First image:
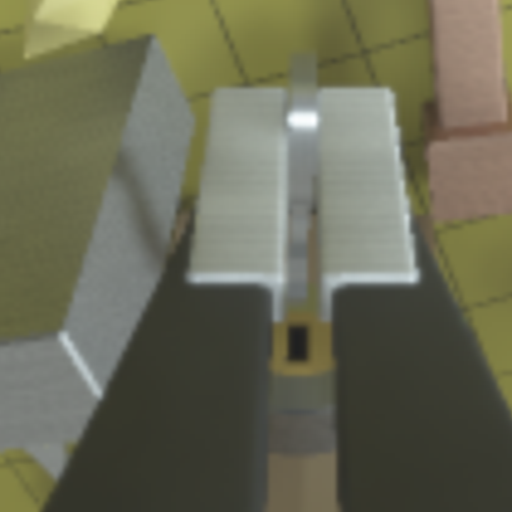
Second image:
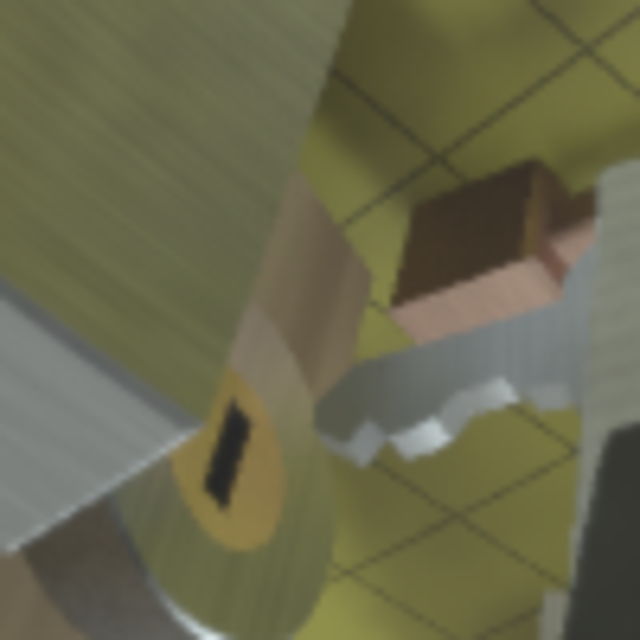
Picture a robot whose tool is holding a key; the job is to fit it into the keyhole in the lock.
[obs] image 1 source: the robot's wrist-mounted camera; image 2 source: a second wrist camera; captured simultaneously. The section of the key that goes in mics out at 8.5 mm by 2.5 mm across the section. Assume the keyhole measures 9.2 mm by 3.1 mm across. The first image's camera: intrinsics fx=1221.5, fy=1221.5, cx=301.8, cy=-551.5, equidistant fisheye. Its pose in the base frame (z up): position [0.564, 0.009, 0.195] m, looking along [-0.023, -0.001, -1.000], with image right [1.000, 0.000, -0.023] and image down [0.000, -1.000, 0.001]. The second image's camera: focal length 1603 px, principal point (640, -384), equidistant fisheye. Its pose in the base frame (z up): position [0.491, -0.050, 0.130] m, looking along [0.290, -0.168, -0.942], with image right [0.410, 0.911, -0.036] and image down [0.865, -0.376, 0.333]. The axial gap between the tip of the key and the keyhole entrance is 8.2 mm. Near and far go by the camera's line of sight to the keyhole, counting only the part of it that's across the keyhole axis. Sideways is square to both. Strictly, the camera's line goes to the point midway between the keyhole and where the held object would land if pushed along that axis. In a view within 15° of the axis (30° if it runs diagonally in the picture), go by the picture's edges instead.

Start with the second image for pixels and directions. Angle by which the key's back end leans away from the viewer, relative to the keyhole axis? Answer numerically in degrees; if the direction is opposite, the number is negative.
+4.8
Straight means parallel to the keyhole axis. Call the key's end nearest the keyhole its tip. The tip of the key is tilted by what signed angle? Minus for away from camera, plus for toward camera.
+4.8°
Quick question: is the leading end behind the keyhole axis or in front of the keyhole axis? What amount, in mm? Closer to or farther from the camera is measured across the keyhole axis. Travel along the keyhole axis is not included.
0.3 mm behind
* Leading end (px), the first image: (296, 299)
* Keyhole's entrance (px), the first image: (298, 343)
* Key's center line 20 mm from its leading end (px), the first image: (300, 182)
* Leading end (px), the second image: (322, 425)
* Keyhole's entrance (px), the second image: (227, 454)
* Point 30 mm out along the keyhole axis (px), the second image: (605, 366)
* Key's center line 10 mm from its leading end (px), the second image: (449, 390)
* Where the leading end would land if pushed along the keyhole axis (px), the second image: (227, 445)
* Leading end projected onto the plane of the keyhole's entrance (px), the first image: (296, 340)
